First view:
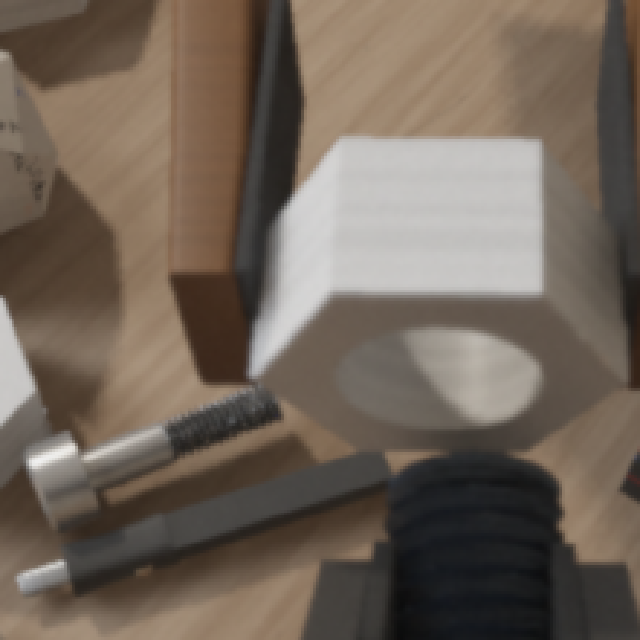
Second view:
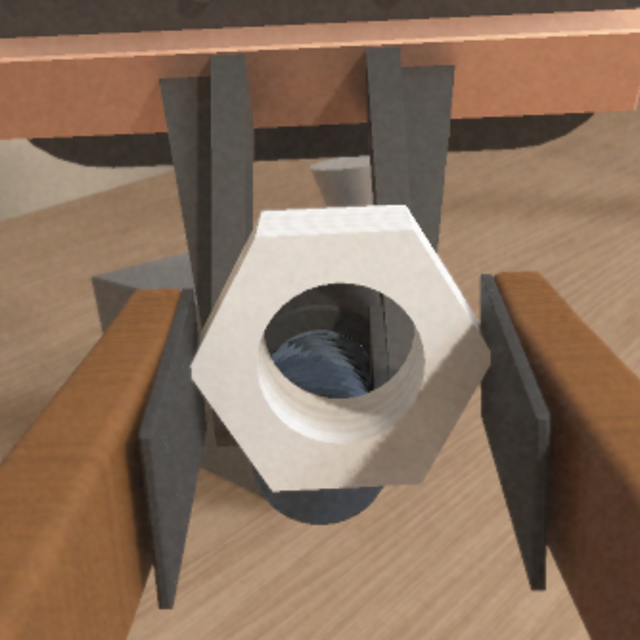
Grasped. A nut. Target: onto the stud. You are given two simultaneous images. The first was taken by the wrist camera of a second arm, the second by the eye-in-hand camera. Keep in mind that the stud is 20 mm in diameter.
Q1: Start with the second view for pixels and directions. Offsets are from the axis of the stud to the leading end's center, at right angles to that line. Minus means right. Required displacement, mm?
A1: 3 mm

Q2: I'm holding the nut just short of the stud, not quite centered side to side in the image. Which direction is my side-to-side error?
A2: Rightward.

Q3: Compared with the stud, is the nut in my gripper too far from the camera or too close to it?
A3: It's too close to the camera.
